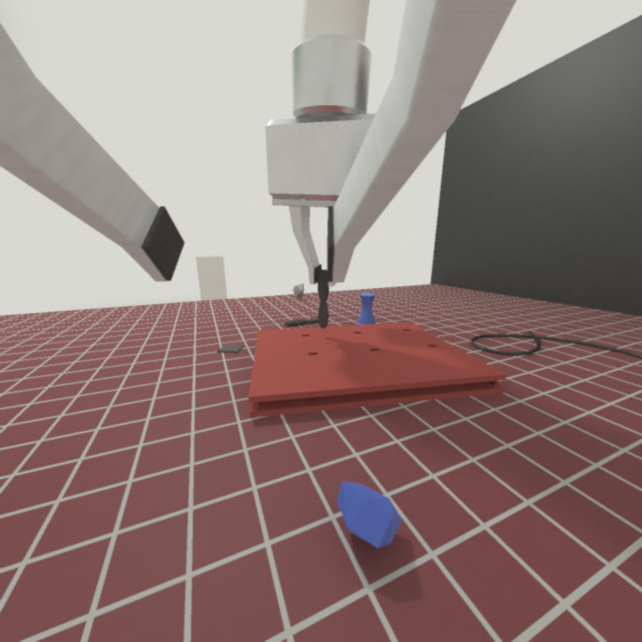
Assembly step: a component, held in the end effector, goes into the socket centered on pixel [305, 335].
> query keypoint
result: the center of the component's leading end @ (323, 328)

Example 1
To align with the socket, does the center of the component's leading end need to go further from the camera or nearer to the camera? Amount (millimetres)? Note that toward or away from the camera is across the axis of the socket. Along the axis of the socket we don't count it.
Unclear from this view: probably between 2.0 mm nearer and 13.0 mm further. A closer look or another angle would help.

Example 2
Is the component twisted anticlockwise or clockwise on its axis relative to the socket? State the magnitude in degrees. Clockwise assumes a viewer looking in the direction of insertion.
Can't tell exactly from this view: probably between 86° clockwise and 24° clockwise. A closer look or another angle would help.

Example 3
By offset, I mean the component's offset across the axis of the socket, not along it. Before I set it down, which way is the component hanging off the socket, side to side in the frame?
Right

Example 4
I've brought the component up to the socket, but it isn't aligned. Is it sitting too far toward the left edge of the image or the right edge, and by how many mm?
The right edge, 18.7 mm

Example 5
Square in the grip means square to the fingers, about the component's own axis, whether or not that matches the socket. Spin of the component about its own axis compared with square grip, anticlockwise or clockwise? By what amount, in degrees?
Hard to tell from this view: somewhere between 33° clockwise and 29° anticlockwise. I'd look again from closer, or from another side.

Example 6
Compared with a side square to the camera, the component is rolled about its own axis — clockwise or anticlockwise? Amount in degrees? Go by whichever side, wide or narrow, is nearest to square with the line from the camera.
Unclear from this view: somewhere between 66° clockwise and 4° clockwise. I'd look again from closer, or from another side.
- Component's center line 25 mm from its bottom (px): (323, 304)
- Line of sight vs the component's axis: 73°
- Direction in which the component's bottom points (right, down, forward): [0.01, 0.96, 0.27]
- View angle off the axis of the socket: 72°
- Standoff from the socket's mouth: 9.0 mm
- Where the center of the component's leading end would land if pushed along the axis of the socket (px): (323, 336)
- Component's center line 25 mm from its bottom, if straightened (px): (323, 304)
